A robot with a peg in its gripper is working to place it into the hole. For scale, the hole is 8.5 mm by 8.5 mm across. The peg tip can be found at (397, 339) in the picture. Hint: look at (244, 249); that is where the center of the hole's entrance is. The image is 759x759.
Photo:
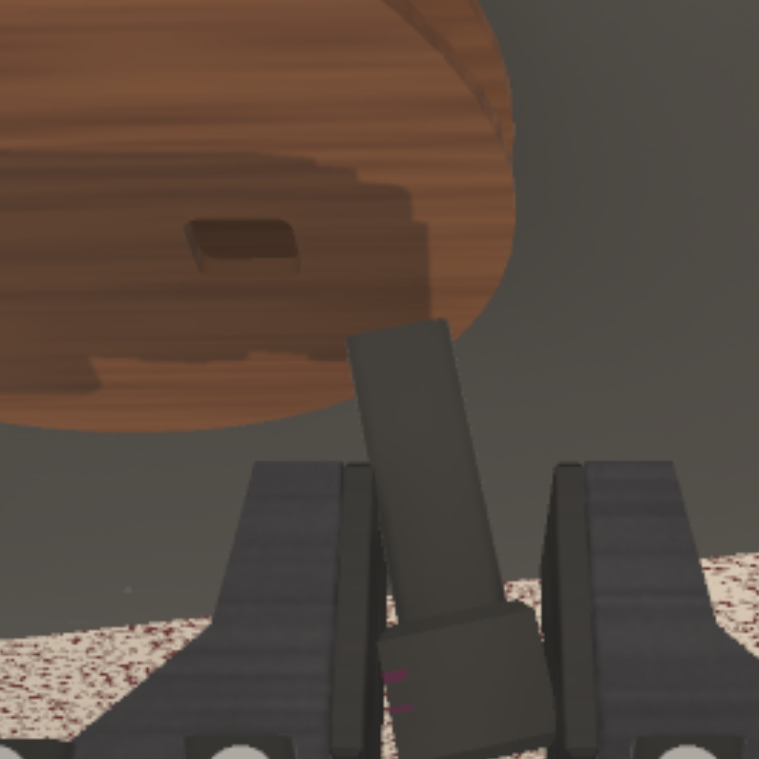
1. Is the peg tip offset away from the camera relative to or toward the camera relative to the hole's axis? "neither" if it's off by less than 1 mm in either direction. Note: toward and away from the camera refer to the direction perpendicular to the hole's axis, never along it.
away

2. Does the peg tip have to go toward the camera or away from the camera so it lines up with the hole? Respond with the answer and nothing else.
toward

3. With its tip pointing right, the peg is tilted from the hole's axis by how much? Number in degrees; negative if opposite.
-13

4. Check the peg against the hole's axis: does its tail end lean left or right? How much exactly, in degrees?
right, 13°

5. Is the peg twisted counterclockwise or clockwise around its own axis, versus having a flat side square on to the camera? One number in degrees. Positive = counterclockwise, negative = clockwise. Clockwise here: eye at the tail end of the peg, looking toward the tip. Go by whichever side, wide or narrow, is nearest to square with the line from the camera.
-2

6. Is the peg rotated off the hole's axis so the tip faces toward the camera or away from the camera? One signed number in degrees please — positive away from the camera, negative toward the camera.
-13

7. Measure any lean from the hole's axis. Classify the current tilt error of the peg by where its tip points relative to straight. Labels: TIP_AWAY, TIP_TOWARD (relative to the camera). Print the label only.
TIP_TOWARD

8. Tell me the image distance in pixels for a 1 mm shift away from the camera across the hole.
6.9

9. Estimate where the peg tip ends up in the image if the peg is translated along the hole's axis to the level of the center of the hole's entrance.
(399, 285)
